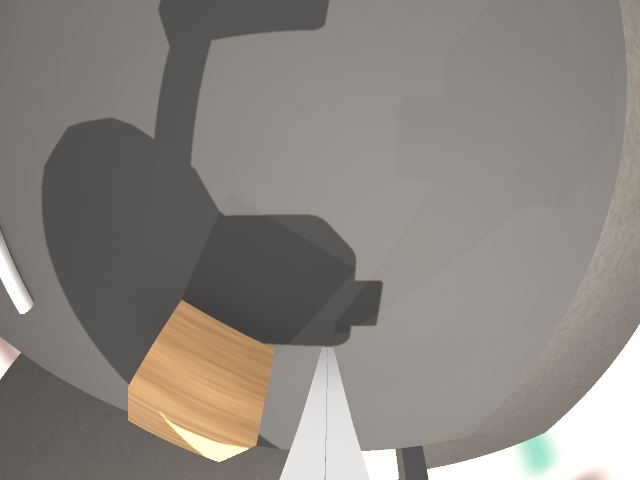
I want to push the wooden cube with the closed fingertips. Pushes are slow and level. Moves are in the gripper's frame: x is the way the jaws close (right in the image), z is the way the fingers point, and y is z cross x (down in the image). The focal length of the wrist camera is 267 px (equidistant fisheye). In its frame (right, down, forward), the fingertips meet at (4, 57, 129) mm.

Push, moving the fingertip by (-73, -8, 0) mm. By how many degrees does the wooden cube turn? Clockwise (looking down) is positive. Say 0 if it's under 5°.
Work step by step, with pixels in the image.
The push goes from (327, 350) to (192, 331).
In the image, it goes mostly left.
The center of mass is at (197, 389). Projected to the push's height, it's at (208, 361).
The push's line passes above the center of mass.
Pushing left, above the center of mass, turns it counterclockwise.
Answer: -18
